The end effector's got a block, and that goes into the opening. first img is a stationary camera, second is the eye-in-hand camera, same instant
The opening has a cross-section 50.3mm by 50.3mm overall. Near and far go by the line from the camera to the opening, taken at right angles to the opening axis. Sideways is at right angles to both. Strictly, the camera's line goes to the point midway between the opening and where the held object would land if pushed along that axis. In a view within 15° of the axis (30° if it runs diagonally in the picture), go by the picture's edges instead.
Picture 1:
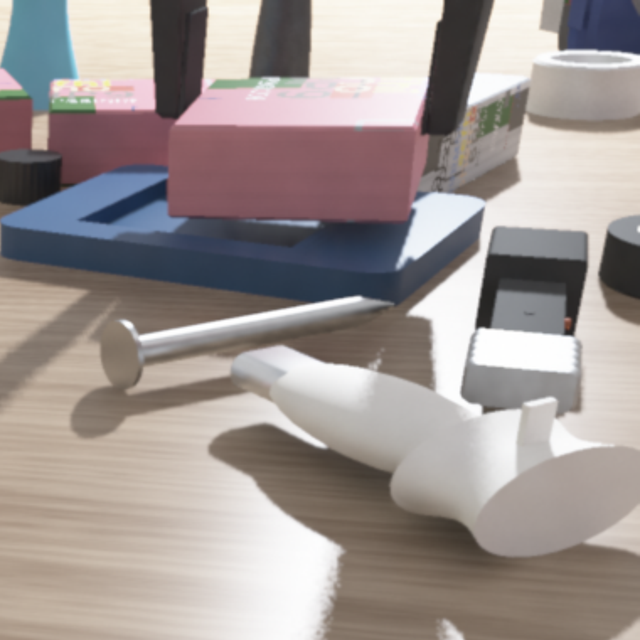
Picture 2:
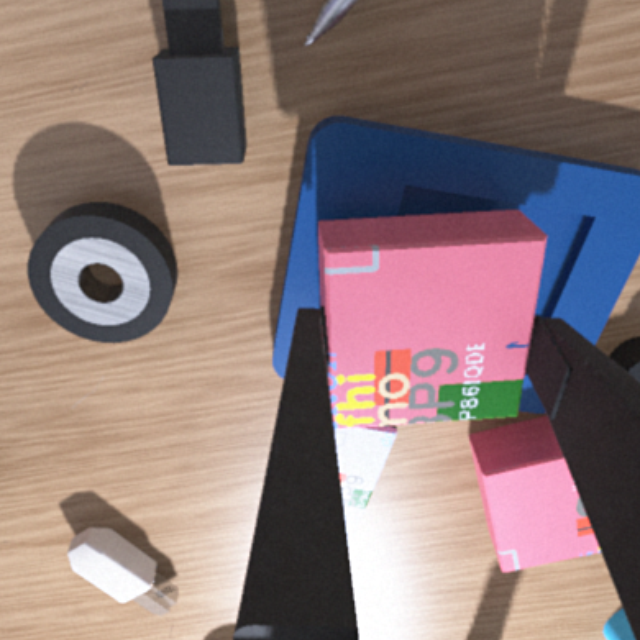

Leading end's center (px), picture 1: [300, 191]
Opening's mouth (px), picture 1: [224, 209]
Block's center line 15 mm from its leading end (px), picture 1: [304, 123]
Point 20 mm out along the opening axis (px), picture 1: [231, 120]
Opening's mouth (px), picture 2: [471, 289]
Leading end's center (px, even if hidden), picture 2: [413, 305]
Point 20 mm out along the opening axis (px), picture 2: [490, 327]
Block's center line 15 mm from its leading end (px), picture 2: [426, 331]
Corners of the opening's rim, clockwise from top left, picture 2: [405, 184], [595, 217], [525, 376], [360, 354]
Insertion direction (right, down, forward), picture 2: [-0.03, -0.56, 0.83]
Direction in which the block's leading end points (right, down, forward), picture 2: [-0.07, -0.52, 0.85]
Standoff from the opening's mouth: 5 mm
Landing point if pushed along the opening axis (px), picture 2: [410, 296]
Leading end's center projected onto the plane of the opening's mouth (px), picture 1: [297, 212]

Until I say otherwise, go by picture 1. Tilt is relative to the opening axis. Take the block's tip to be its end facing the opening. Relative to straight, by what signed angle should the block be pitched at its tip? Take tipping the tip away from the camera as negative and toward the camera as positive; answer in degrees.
+2°

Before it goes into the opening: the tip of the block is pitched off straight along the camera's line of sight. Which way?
Away from the lens

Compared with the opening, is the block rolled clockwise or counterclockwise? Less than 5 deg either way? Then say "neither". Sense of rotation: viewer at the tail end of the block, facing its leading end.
Counterclockwise

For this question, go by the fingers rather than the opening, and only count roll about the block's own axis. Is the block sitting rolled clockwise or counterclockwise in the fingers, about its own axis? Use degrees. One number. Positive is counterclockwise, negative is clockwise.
5

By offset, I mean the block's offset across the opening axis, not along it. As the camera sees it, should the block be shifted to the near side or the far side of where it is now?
the far side

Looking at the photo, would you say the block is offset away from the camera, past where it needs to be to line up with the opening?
No

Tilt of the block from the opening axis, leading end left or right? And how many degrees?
3 deg right
